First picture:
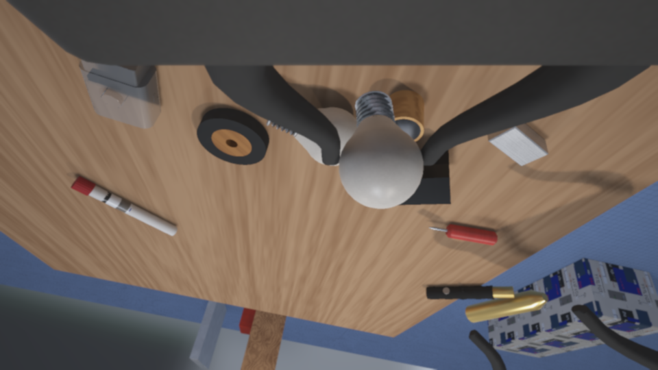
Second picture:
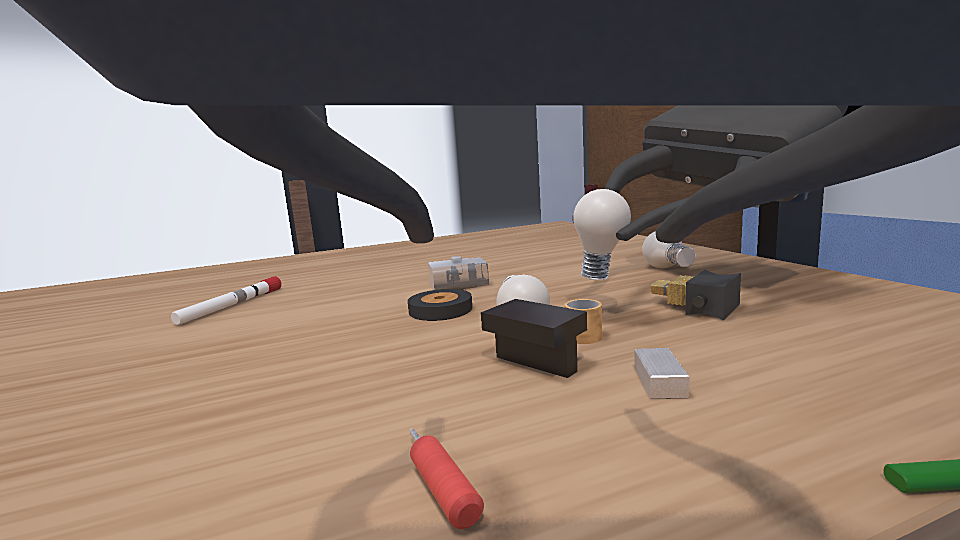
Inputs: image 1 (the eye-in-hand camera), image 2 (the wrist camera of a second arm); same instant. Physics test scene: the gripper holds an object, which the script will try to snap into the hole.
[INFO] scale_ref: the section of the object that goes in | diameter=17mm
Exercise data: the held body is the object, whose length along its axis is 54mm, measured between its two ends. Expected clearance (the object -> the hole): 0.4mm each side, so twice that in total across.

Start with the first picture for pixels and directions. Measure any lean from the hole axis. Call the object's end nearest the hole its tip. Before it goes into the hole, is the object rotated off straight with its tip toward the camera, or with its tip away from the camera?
It's rotated with its tip away from the camera.
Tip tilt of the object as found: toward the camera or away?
As found, the tip is tilted 1.7° away from the camera.
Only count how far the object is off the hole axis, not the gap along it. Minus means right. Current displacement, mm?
15.5 mm
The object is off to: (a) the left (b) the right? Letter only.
a
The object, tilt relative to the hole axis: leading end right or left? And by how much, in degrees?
Left, 9.0 deg
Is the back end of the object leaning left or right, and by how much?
Right, 9.0°
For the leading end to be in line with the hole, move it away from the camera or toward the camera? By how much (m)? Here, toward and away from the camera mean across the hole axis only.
Away, 0.0262 m
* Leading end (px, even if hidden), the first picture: (373,103)
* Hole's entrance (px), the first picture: (403,131)
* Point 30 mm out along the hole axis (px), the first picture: (400,177)
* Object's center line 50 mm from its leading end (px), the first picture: (383,193)
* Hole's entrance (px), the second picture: (582,304)
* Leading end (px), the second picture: (594,276)
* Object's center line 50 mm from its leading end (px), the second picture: (604,195)
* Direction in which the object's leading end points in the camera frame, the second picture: [-0.04, 0.94, 0.33]
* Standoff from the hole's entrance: 0.0090 m
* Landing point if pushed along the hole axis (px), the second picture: (594,290)
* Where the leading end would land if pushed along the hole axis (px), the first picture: (375,90)
